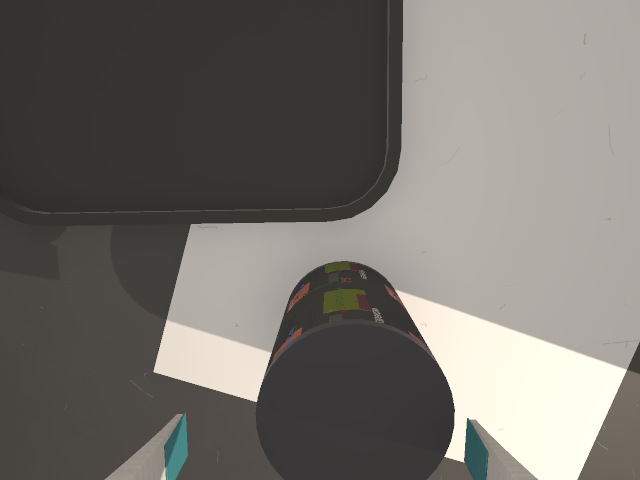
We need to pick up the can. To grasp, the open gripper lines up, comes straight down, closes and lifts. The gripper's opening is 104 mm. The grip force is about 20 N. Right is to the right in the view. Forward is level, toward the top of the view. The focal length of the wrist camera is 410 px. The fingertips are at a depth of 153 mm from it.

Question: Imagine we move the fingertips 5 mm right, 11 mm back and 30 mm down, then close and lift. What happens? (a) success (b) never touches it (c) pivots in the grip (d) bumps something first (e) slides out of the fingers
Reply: a

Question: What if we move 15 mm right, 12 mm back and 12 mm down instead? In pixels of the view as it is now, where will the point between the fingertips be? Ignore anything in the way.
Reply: [362, 444]

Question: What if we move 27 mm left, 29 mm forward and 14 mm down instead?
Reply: [257, 346]

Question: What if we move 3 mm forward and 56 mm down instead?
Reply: [326, 361]
